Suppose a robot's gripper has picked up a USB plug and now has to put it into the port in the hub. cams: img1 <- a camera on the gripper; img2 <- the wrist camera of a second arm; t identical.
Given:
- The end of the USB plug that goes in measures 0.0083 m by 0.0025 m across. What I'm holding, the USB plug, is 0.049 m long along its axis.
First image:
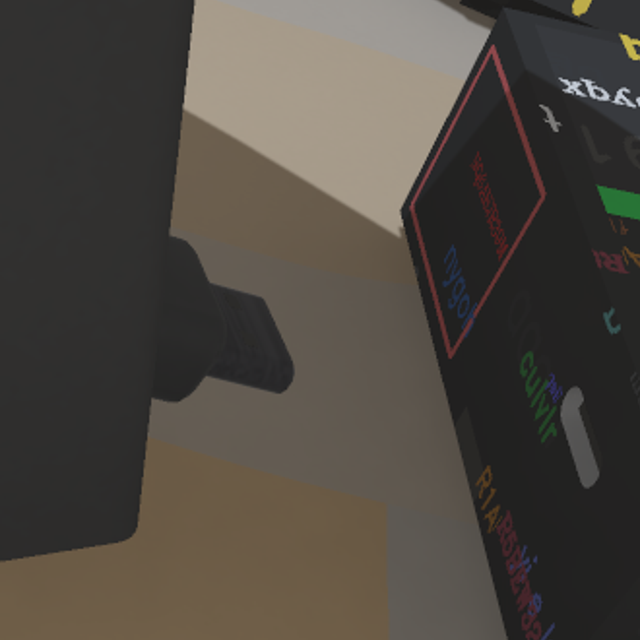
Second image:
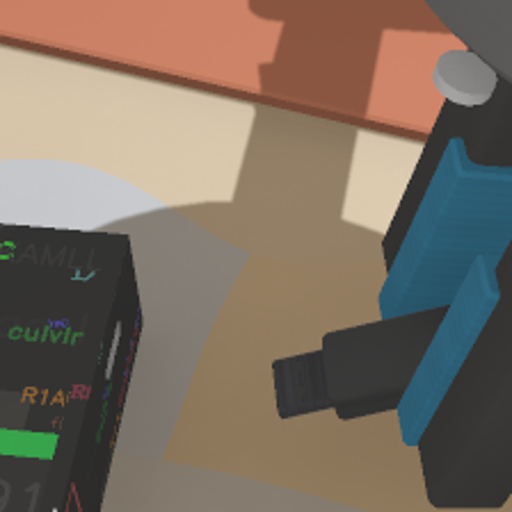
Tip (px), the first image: (271, 345)
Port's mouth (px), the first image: (581, 436)
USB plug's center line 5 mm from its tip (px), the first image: (209, 328)
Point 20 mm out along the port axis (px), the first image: (296, 382)
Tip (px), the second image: (276, 389)
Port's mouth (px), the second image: (113, 349)
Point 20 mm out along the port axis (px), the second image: (270, 364)
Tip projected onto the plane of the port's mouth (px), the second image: (108, 374)
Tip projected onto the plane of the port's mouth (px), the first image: (567, 401)
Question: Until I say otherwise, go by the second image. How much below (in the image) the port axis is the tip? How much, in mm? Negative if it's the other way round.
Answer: +3
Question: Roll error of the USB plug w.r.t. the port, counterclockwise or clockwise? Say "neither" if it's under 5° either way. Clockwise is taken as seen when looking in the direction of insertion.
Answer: neither
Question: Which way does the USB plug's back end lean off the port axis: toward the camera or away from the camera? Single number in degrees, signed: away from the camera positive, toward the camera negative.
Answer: -5
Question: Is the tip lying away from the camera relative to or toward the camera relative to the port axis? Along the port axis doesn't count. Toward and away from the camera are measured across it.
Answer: Toward
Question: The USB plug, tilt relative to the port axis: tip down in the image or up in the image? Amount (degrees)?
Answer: Down, 18°
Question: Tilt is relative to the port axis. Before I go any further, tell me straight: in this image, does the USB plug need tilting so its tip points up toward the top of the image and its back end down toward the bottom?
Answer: Yes
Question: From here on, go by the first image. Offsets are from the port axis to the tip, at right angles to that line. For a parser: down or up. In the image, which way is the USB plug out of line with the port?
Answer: up
